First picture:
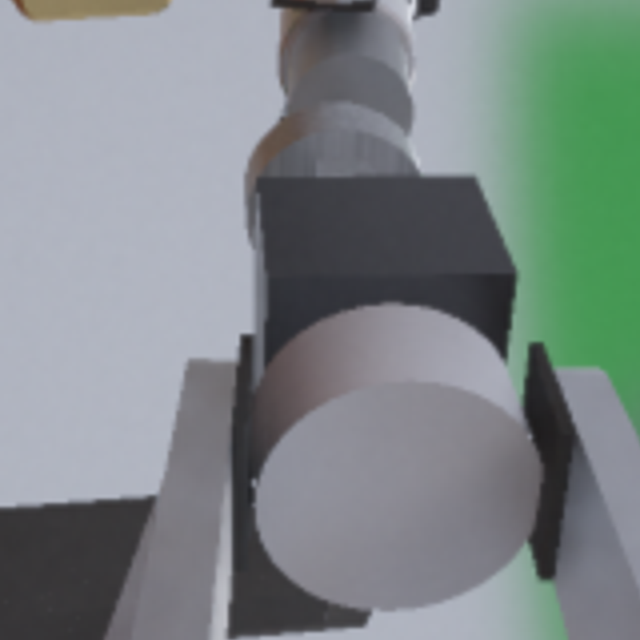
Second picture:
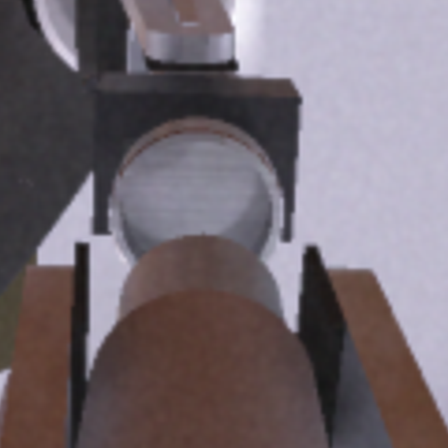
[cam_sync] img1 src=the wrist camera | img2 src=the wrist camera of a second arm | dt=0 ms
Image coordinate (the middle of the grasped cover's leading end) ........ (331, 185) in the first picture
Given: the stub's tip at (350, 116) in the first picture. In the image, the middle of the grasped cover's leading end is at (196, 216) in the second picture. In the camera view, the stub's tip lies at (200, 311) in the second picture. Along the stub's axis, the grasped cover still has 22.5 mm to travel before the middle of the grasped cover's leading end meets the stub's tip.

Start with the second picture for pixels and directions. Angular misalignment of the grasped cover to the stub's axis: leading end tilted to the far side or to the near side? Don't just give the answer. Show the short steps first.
Leading end at (196, 216)
50 mm back along its center line: (193, 139)
If it were straight, that would be at (195, 114)
The difference has a component of 24.6 px to the far side
At about 6.24 px/mm, that's 24.6 / 6.24 = 3.9 mm
Its rear end leans asin(3.9 / 50) = 4° that way, so its leading end points to the near side
Answer: near side
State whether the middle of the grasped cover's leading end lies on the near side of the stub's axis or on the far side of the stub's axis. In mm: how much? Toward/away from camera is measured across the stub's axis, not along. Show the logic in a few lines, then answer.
The second picture: leading end at (196, 216), stub at (200, 311)
The first picture: leading end at (331, 185), stub at (350, 116)
Let g be the gap along the axis, d the offset away from the second picture's camera, and s the offset to the right in the second picture
s ≈ -0.3 mm
In the second picture it looks 11.2 mm out along the axis: 0.39 g - 0.92 d = 11.2
In the first picture it looks 7.8 mm out along the axis: 0.38 g + 0.15 d + 0.91 s = 7.8
Solving: g = 22.3 mm, d = -2.7 mm
Answer: near side, 2.7 mm
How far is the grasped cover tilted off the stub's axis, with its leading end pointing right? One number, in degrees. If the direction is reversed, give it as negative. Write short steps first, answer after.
Leading end at (196, 216)
50 mm back along its center line: (193, 139)
If it were straight, that would be at (195, 114)
The difference has a component of 1.9 px left
At about 6.41 px/mm, that's 1.9 / 6.41 = 0.3 mm
Its rear end leans asin(0.3 / 50) = 0° that way
Answer: 0
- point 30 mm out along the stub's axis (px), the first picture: (356, 218)
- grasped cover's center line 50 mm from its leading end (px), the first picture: (384, 434)
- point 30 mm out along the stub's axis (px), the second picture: (198, 217)
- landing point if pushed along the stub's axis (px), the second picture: (196, 286)
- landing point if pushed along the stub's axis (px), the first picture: (329, 112)
